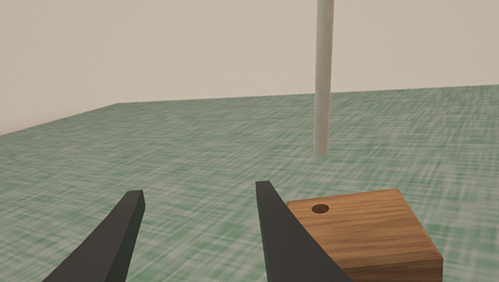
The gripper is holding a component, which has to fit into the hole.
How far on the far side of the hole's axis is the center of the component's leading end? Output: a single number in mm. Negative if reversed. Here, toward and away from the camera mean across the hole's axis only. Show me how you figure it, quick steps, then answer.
Leading end at (320, 152), hole at (320, 208)
Gap along the axis ≈ 24.9 mm
Pushed straight in, it lands at (326, 213)
Its miss has a component of 5.5 px nearer to the camera
Scale that way ≈ 1.49 px/mm
Offset = 5.5 / 1.49 = 3.7 mm
Answer: -3.7
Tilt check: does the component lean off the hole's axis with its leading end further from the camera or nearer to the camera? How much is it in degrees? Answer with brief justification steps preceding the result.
Leading end at (320, 152)
30 mm back along its center line: (323, 67)
If it were straight, that would be at (312, 67)
The difference has a component of 1.2 px nearer to the camera
At about 0.71 px/mm, that's 1.2 / 0.71 = 1.7 mm
Its back end leans asin(1.7 / 30) = 3° that way, so its leading end points further from the camera
Answer: further, 3°
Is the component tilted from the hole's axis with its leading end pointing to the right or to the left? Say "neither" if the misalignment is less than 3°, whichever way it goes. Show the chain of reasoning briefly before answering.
Leading end at (320, 152)
30 mm back along its center line: (323, 67)
If it were straight, that would be at (312, 67)
The difference has a component of 10.8 px to the right
At about 3.25 px/mm, that's 10.8 / 3.25 = 3.3 mm
Its back end leans asin(3.3 / 30) = 6° that way, so its leading end points to the left
Answer: left
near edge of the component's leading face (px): (321, 156)
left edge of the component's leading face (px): (313, 152)
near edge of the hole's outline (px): (320, 213)
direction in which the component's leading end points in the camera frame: [0.05, 0.90, 0.44]
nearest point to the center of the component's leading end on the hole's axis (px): (314, 149)
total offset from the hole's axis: 4.2 mm
